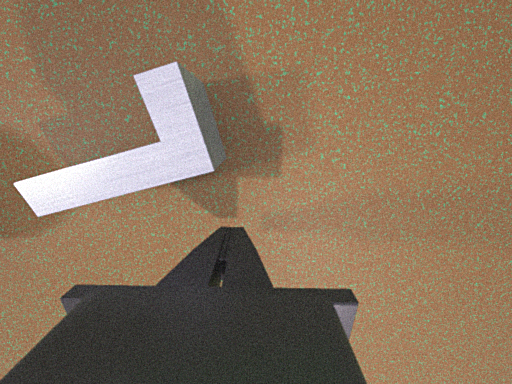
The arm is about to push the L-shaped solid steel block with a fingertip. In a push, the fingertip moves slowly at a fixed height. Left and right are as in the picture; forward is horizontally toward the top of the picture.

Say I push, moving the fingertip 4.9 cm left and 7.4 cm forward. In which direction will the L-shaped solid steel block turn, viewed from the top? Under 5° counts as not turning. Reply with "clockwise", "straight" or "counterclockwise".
counterclockwise

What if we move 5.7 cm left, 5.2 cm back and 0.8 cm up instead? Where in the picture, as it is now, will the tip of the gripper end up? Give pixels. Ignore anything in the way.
[145, 312]
